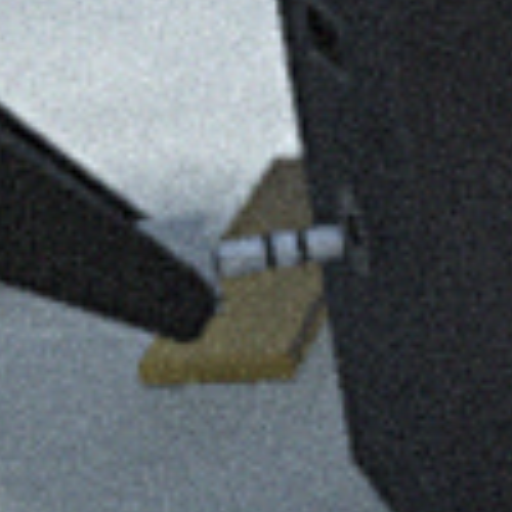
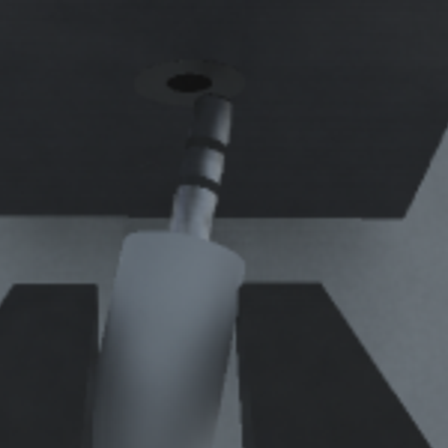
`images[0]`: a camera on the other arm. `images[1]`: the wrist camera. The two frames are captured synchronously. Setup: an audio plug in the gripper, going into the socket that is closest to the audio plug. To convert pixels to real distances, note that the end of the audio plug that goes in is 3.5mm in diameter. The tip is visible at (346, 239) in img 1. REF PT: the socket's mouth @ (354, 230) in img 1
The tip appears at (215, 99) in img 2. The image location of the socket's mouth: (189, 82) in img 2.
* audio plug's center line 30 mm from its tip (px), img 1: (62, 285)
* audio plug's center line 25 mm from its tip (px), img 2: (157, 388)
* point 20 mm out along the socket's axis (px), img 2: (192, 311)
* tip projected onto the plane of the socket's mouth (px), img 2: (215, 82)
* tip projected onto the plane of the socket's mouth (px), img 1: (360, 236)

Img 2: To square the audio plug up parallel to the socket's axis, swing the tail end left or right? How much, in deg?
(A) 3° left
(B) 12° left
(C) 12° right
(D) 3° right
C

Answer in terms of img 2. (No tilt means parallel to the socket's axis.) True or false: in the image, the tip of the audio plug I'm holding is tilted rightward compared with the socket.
True

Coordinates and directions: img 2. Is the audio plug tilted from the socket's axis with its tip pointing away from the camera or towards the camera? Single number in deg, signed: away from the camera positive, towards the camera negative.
0

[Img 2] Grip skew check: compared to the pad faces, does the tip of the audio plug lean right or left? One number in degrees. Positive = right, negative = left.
12

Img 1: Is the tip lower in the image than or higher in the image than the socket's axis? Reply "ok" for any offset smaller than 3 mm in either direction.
ok
